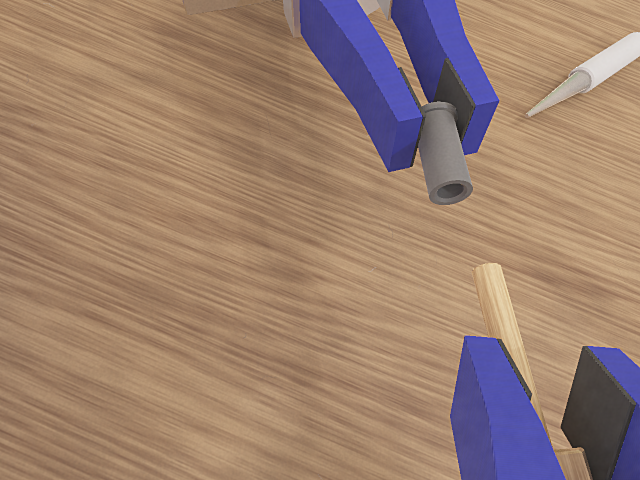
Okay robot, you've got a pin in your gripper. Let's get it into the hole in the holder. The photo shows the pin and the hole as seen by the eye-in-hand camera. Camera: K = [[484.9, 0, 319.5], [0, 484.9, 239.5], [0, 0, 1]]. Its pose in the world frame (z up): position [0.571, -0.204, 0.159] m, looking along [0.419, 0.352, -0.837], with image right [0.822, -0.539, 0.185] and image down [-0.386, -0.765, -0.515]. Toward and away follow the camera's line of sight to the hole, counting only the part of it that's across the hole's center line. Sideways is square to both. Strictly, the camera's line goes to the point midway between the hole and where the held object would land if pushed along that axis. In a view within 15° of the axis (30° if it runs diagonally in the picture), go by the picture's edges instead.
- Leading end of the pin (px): [485, 267]
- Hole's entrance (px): [450, 193]
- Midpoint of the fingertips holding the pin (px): [531, 384]
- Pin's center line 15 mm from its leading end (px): [501, 325]
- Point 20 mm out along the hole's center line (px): [466, 257]
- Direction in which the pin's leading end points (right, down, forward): [-0.12, -0.91, 0.40]

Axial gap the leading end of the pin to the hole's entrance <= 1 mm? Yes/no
No
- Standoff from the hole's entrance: 23 mm
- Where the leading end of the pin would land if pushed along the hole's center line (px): [465, 191]
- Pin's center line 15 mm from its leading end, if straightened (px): [500, 324]

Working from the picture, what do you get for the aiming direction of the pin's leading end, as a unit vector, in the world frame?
[0.42, 0.90, 0.11]

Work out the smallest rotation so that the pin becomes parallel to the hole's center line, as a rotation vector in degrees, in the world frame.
[-4, 2, -4]

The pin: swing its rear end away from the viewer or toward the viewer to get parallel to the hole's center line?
Toward

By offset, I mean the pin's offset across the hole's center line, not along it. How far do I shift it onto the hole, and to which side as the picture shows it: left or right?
4 mm to the left

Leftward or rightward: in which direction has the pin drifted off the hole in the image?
Rightward

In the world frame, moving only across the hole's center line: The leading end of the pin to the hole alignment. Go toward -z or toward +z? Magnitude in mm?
1 mm -z

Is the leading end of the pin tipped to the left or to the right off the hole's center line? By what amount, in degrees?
1° left
